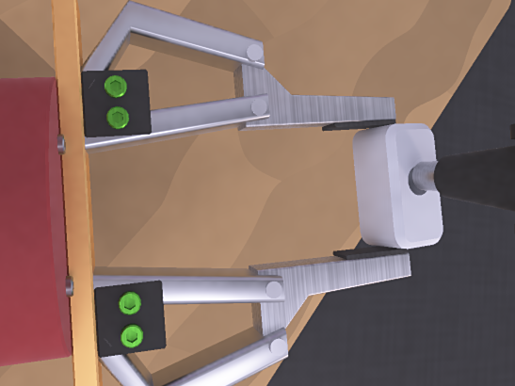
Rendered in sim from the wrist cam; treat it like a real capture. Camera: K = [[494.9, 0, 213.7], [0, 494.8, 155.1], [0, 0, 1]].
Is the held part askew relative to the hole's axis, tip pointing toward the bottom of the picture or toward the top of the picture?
Up

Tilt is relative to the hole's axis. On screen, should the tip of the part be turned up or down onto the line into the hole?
down

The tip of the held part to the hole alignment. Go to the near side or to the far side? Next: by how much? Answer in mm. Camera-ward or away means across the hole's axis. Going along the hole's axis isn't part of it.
0 mm

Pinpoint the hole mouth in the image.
(418,180)

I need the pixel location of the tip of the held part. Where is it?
(422,175)

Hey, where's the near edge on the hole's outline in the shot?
(408,181)

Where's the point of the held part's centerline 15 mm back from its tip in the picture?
(468,177)

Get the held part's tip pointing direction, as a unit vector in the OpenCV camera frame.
[-0.43, 0.01, 0.90]

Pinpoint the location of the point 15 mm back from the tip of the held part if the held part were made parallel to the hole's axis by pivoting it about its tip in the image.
(468,173)

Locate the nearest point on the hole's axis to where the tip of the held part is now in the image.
(422,180)

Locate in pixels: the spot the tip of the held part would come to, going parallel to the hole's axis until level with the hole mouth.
(419,175)

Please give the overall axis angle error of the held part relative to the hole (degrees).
3.9
